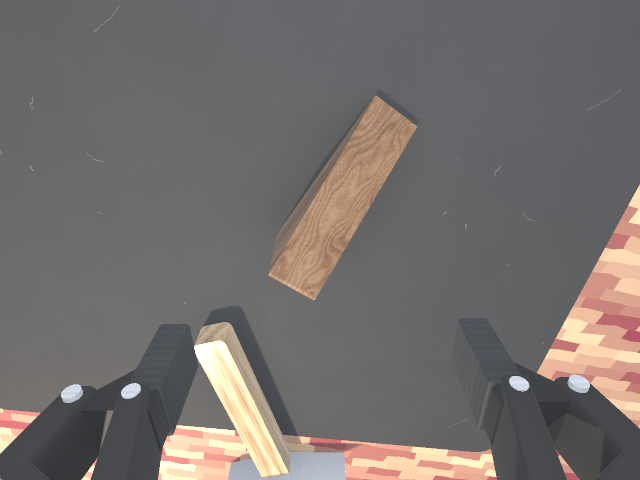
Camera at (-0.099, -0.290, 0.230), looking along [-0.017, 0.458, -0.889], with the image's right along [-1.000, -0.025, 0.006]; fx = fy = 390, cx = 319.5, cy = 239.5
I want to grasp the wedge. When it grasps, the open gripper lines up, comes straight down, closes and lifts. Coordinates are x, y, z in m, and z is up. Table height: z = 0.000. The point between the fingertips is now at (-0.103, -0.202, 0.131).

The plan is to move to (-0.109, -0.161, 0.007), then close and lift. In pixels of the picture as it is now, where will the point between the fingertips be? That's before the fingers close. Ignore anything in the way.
(328, 259)

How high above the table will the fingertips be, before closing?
0.007 m

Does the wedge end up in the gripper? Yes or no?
No

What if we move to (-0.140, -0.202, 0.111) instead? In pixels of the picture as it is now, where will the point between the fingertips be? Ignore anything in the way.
(420, 307)

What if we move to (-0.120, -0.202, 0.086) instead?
(362, 269)

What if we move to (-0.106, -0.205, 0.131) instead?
(333, 334)

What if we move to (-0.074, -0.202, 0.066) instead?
(261, 247)
